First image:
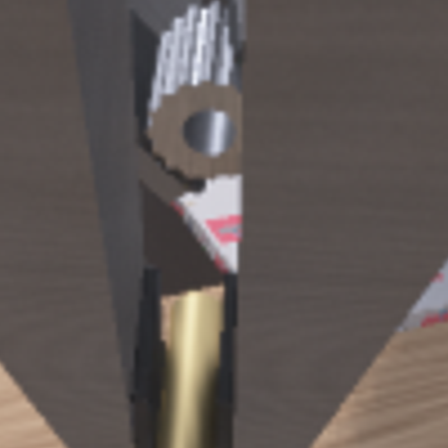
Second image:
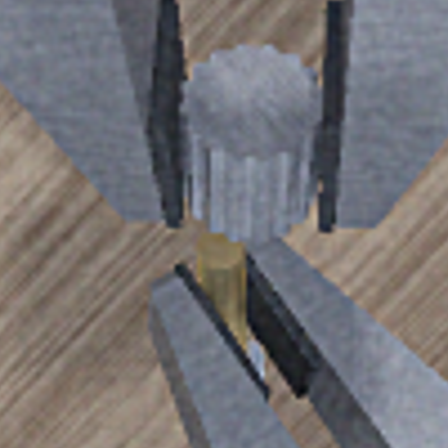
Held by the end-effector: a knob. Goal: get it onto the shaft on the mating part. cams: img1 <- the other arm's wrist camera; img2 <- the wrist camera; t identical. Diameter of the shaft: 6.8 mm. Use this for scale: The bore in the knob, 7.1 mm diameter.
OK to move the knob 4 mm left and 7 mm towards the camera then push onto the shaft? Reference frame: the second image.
Not yet. That move goes the wrong way. Tilt the knob's tail end 2° left, pivoting on its leading end. Move the knob 4 mm left and 7 mm away from the camera. Then slide it straight on.
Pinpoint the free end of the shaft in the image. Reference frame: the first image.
[198, 314]
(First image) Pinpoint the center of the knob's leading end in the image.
[208, 132]
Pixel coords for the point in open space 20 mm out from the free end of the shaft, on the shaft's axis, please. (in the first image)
[207, 207]
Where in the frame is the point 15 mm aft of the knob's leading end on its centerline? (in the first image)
[217, 61]
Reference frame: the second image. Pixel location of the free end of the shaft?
[219, 248]
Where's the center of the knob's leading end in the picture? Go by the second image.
[249, 185]
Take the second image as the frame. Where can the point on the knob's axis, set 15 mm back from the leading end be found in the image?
[252, 108]
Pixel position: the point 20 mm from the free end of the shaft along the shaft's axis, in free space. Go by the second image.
[213, 161]
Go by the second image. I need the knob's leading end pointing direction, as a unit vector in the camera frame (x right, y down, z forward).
[0.01, 0.55, 0.83]
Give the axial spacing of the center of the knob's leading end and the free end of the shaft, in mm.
25 mm
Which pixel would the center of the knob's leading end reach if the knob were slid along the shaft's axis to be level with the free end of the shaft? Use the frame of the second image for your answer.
[253, 292]
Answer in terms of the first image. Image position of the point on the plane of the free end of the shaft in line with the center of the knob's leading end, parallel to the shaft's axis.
[197, 261]
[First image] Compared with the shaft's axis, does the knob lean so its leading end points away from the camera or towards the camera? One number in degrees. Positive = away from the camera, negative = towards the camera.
+2
